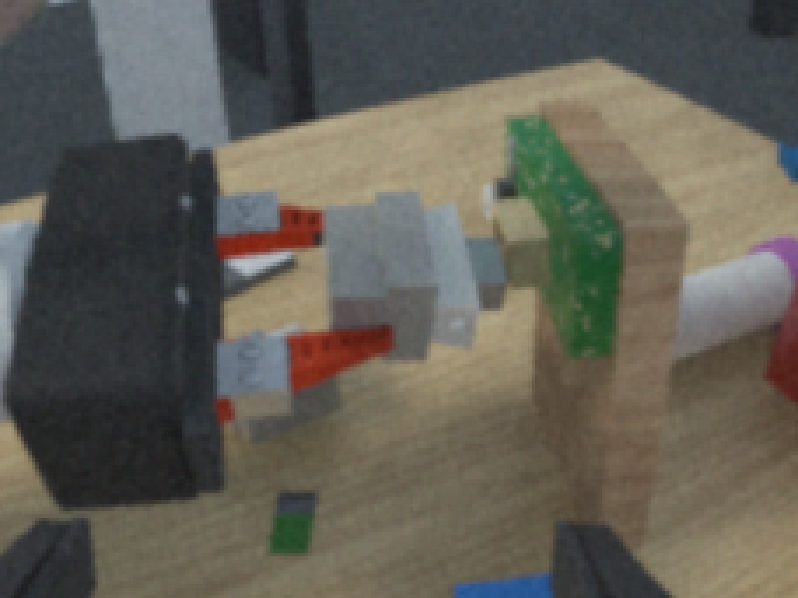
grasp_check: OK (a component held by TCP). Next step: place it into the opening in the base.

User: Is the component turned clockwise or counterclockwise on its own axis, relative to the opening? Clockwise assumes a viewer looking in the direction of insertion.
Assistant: Clockwise
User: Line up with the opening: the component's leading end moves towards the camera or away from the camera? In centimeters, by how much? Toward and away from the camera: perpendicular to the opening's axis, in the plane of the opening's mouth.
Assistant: Hard to tell from this view: somewhere between 0.30 cm towards and 1.80 cm away. I'd look again from closer, or from another side.
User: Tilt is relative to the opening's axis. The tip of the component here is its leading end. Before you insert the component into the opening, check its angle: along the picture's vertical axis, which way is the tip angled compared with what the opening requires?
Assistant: Down
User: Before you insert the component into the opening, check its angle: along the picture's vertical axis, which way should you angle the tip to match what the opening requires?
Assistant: Up
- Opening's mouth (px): [500, 244]
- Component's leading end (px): [499, 273]
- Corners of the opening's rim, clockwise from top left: [493, 210], [508, 244], [508, 280], [493, 244]
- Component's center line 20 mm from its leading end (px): [422, 274]
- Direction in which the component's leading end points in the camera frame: [1.00, -0.02, 0.09]
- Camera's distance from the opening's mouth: 26.1 cm
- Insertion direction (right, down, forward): [0.99, -0.11, 0.04]
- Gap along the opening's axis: 0.34 cm
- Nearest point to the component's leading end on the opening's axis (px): [488, 245]
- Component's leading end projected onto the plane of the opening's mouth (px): [512, 272]
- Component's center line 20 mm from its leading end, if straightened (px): [422, 281]
